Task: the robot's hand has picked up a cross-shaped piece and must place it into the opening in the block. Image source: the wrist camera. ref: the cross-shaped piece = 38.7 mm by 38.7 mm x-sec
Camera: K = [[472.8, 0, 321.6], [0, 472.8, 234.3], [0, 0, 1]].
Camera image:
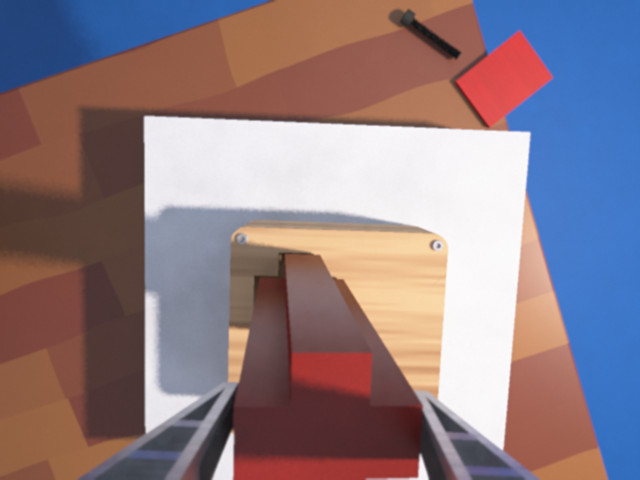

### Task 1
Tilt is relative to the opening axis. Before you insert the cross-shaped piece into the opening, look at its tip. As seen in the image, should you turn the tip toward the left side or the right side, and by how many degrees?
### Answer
The right side, 3.4 degrees

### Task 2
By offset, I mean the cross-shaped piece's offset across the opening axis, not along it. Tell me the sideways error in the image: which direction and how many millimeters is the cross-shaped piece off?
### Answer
Right, 3.0 mm

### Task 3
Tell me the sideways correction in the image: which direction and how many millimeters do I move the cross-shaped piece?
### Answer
Left, 3.0 mm
